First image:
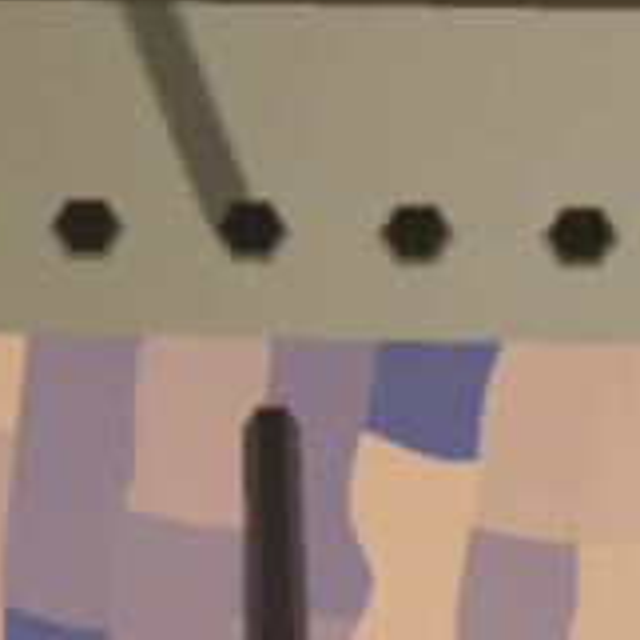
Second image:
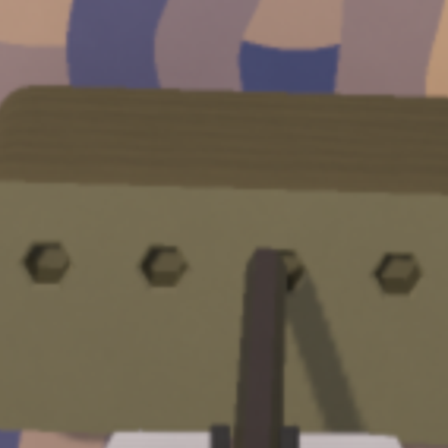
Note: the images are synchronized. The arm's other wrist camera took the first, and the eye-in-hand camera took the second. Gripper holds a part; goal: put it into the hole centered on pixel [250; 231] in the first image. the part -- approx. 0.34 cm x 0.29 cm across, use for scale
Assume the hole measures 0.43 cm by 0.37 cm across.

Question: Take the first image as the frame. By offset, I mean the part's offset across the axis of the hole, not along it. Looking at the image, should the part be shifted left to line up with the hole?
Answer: Yes
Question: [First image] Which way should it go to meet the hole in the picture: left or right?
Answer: Left
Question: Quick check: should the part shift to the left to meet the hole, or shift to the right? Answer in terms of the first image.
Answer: It should shift to the left.
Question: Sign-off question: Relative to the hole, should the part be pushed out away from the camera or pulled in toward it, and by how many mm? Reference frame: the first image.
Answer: In toward the camera, 5.7 mm
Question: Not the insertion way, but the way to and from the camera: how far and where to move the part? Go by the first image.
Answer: 5.7 mm closer to the camera
